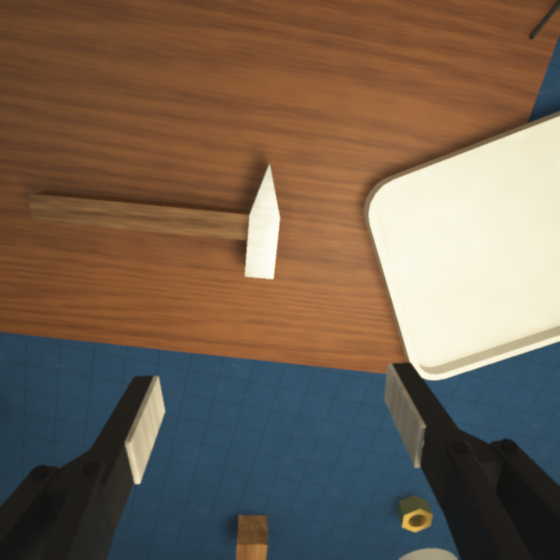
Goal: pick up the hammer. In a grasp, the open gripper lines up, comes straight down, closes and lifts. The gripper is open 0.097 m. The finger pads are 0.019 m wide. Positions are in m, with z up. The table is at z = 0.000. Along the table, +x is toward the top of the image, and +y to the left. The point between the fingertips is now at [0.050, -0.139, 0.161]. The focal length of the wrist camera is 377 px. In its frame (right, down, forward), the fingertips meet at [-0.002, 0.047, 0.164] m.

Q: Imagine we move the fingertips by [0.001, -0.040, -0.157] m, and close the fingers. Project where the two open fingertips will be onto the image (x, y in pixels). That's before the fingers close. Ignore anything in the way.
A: [258, 267] and [376, 261]

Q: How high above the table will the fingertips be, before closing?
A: 0.005 m

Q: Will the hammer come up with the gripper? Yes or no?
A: No

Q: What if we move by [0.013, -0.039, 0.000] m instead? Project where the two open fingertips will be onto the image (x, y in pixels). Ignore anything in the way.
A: [251, 365] and [478, 354]

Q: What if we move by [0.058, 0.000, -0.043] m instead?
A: [170, 235] and [371, 227]

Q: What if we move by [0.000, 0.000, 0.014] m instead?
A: [153, 415] and [395, 402]

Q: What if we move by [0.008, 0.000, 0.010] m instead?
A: [153, 393] and [395, 381]
